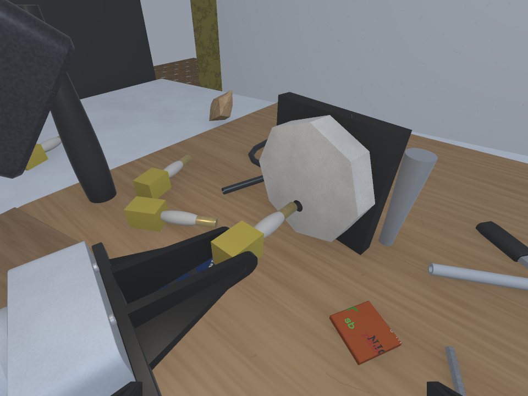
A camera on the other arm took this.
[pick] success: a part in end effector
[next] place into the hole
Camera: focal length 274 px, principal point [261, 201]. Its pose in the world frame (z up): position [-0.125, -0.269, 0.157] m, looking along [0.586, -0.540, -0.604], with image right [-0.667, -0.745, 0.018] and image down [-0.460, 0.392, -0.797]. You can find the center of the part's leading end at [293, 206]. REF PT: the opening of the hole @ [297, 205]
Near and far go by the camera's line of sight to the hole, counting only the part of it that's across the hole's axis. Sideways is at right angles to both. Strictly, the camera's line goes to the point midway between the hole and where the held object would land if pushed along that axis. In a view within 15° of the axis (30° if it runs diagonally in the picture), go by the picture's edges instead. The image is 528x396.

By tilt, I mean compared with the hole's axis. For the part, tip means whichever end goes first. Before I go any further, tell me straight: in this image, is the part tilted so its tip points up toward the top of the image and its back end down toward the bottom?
Yes
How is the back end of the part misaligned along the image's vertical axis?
Tilted down
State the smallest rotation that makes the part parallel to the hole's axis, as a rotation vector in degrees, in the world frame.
[-1, 0, -8]
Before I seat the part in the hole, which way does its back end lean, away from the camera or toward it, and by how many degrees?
Toward the camera, by 6 degrees.
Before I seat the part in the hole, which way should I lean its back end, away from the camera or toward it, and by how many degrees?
Away from the camera, by 6 degrees.
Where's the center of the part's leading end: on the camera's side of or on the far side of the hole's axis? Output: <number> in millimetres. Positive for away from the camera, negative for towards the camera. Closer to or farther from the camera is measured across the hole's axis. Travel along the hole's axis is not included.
0.8
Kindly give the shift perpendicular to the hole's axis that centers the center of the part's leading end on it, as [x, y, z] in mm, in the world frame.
[-1.7, 0.0, -0.3]
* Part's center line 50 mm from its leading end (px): [248, 240]
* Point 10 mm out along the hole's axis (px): [288, 211]
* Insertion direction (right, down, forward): [0.74, -0.39, 0.54]
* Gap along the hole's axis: 3.3 mm
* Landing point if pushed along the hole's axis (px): [296, 204]
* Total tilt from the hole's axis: 8°
